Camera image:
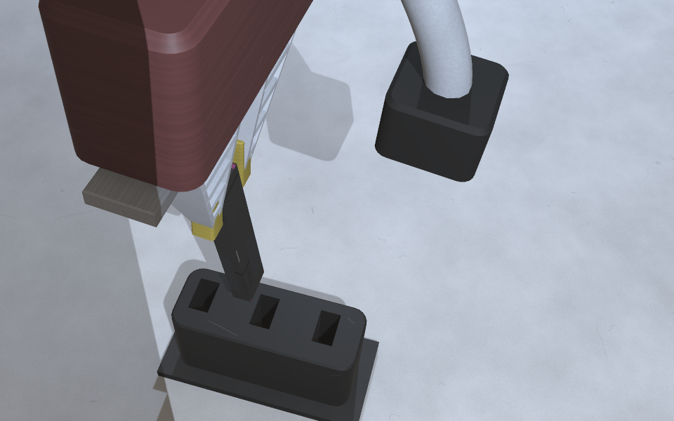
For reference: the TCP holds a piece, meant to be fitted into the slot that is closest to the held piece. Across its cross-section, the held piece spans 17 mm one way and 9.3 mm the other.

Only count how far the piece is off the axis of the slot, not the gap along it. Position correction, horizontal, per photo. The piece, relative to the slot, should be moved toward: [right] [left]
Right
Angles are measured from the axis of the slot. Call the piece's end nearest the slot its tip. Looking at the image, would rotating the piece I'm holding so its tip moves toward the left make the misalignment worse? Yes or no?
No
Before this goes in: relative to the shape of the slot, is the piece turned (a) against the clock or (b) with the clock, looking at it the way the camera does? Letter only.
b
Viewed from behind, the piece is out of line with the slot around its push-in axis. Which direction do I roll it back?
Counterclockwise
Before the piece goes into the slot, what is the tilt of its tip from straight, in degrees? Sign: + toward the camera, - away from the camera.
-3°
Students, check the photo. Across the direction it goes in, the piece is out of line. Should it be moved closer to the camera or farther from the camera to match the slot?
Closer
